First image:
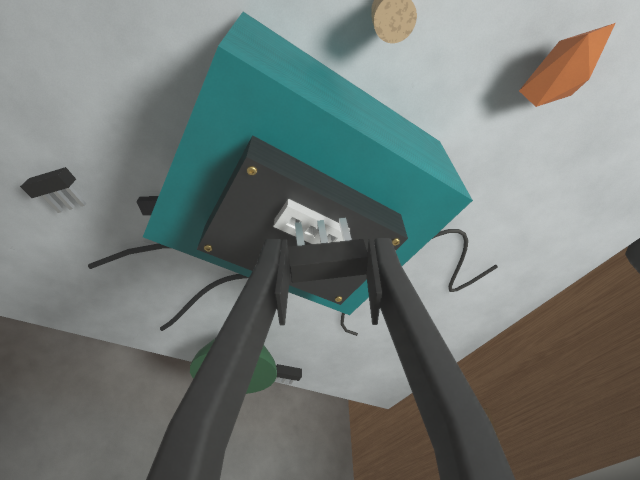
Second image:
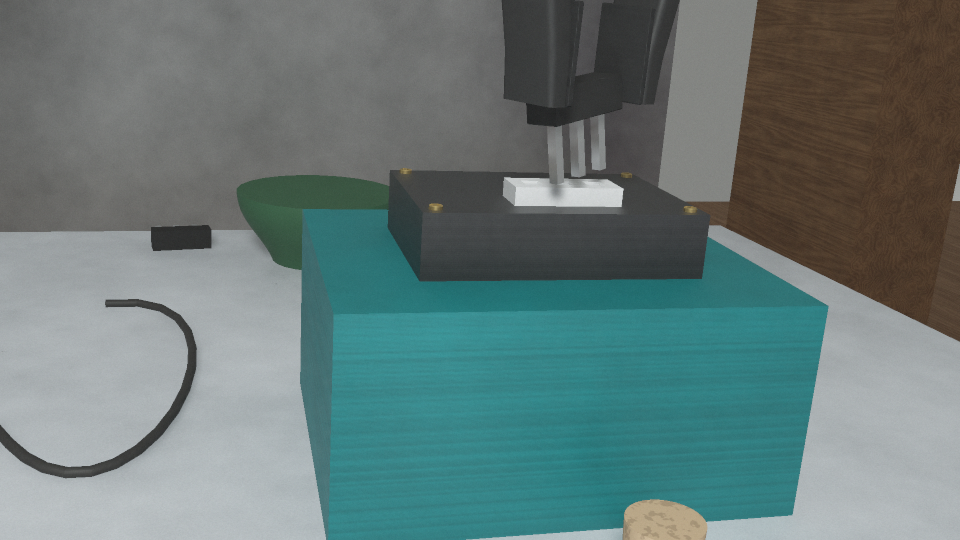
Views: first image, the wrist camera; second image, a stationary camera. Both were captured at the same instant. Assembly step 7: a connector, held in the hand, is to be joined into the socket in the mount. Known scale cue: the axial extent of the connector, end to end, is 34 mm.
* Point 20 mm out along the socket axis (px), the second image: (568, 128)
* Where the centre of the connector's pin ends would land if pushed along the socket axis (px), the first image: (320, 216)
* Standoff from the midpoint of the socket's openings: 5.0 mm
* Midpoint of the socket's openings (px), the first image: (312, 231)
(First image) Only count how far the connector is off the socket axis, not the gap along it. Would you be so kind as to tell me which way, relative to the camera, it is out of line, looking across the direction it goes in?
Toward the camera
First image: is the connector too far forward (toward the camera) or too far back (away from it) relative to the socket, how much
too far forward, 10.3 mm
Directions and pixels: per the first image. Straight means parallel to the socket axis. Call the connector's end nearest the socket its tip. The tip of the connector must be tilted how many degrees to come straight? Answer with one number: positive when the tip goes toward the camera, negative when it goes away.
-4°
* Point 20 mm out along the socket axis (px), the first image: (312, 255)
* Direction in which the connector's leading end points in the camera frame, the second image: [0.07, 0.95, 0.31]
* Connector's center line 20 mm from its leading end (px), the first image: (325, 249)
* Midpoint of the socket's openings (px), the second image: (563, 183)
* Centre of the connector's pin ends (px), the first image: (320, 222)
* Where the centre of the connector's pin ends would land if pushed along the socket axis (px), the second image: (577, 189)
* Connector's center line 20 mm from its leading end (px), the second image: (576, 119)
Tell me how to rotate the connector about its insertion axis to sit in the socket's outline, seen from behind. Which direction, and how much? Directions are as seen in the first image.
Clockwise, 33 degrees
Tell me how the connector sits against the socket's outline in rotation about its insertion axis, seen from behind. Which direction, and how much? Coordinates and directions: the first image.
Counterclockwise, 33 degrees
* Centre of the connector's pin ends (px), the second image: (578, 175)
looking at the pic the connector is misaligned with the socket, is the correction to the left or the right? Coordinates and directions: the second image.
to the left
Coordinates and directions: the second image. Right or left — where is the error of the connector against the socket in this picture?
Right
